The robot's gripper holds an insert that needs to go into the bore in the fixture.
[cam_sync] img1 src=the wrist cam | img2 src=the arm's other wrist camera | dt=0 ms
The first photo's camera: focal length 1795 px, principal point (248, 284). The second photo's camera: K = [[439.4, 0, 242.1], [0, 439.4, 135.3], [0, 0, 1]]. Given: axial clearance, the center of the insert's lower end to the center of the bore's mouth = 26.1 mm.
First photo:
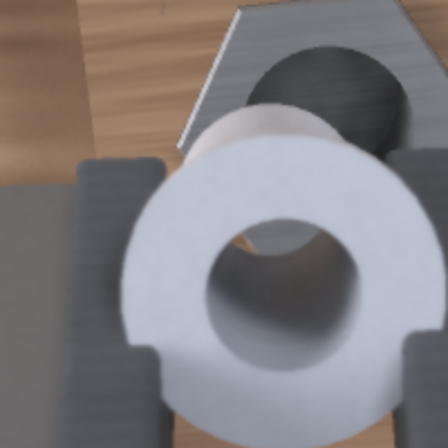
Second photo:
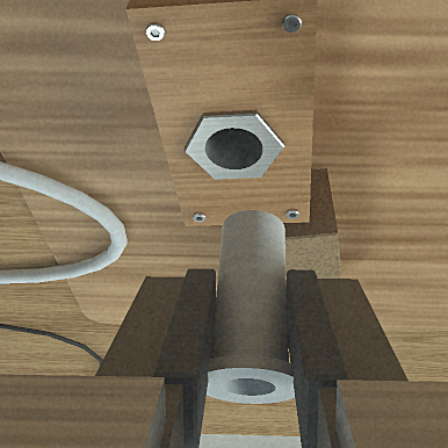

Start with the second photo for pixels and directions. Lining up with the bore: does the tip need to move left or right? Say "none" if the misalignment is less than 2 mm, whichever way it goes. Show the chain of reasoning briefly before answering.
Tip at (253, 228), bore at (233, 149)
Gap along the axis ≈ 26.1 mm
Pushed straight in, it lands at (253, 149)
Its miss has a component of 19.6 px right
Scale that way ≈ 3.65 px/mm
Offset = 19.6 / 3.65 = 5.4 mm
Answer: left
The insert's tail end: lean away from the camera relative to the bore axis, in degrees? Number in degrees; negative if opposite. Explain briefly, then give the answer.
Tip at (253, 228)
30 mm back along its center line: (249, 369)
If it were straight, that would be at (253, 367)
The difference has a component of 2.0 px away from the camera
At about 2.14 px/mm, that's 2.0 / 2.14 = 0.9 mm
Its tail end leans asin(0.9 / 30) = 2° that way, so its tip points towards the camera
Answer: 2
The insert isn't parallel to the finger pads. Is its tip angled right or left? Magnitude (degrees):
right, 1°
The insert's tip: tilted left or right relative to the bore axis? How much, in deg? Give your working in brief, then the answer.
Tip at (253, 228)
30 mm back along its center line: (249, 369)
If it were straight, that would be at (253, 367)
The difference has a component of 3.8 px left
At about 5.56 px/mm, that's 3.8 / 5.56 = 0.7 mm
Its tail end leans asin(0.7 / 30) = 1° that way, so its tip points right
Answer: right, 1°
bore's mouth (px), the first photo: (328, 133)
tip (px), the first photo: (270, 196)
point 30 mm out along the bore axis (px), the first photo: (341, 203)
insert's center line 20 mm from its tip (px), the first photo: (277, 250)
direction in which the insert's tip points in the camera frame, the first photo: [-0.01, -0.23, 0.97]
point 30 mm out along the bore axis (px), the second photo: (229, 243)
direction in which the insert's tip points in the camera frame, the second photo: [0.04, -0.69, 0.72]
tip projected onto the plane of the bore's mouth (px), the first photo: (269, 136)
